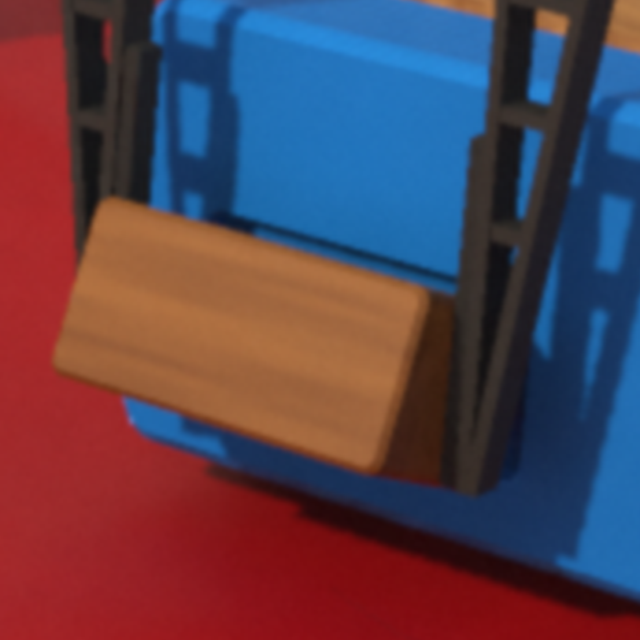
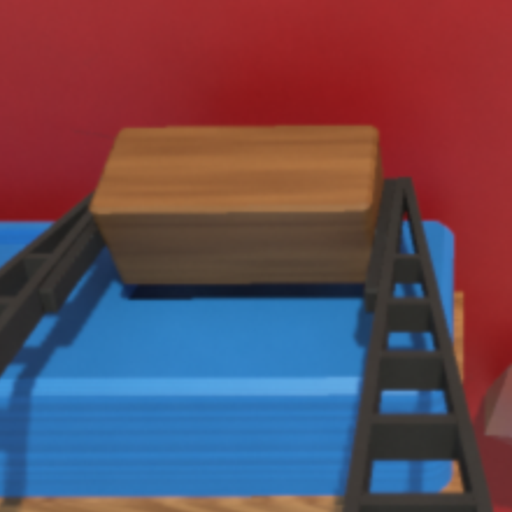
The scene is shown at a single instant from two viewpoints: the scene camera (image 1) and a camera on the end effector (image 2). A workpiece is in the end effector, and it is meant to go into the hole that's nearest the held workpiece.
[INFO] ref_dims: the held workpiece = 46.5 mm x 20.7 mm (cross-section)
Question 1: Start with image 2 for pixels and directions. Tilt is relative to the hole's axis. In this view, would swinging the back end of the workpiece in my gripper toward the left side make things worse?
Yes

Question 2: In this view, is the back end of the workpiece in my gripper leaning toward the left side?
Yes

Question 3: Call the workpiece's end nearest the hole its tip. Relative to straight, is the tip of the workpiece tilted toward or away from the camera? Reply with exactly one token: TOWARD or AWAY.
AWAY

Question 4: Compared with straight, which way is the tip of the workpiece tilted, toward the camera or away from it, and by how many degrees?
Away from the camera, 19°

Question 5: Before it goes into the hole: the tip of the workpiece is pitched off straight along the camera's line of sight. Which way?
Away from the lens
